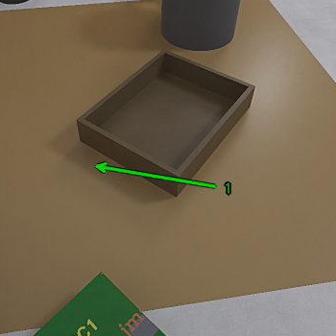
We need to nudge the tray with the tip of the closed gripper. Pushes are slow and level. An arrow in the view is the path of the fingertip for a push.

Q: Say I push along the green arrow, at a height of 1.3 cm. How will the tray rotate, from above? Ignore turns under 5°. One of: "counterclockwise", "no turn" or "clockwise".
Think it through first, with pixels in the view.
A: The push goes from (214, 186) to (97, 166).
In the view, it goes mostly left.
The center of mass is at (169, 116). Projected to the push's height, it's at (169, 111).
The push's line passes below the center of mass.
Pushing left, below the center of mass, turns it clockwise.
Answer: clockwise
